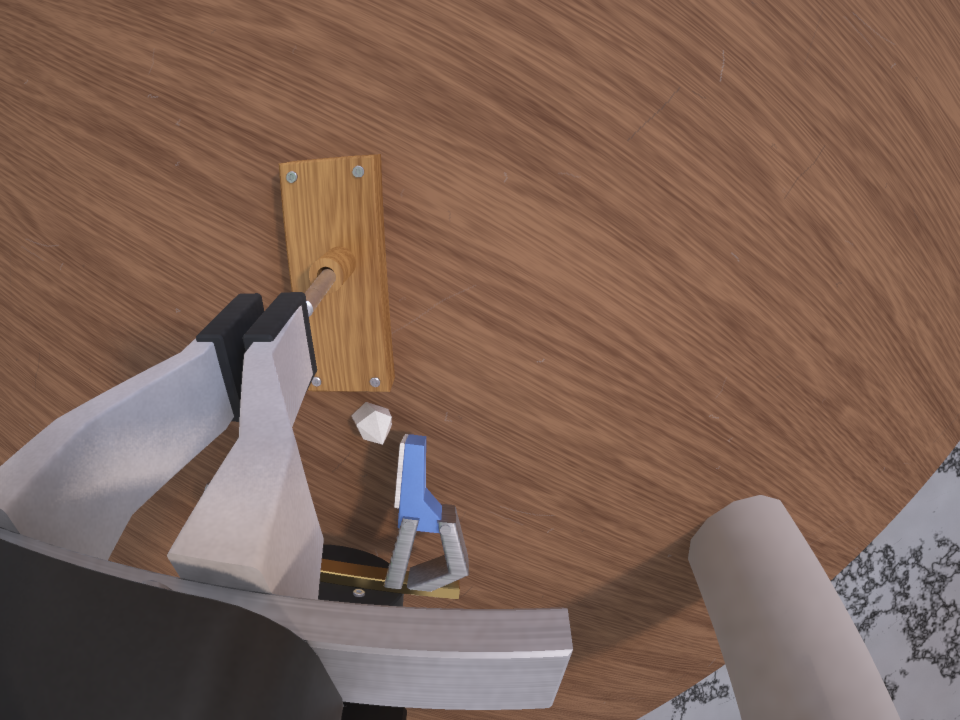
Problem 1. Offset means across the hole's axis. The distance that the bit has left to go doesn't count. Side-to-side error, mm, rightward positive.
1.0 mm

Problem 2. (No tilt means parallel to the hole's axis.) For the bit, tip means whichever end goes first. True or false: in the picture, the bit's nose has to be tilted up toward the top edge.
False

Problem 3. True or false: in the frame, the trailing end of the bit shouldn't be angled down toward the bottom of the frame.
True

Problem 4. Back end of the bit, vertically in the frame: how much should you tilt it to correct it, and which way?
4.4°, up
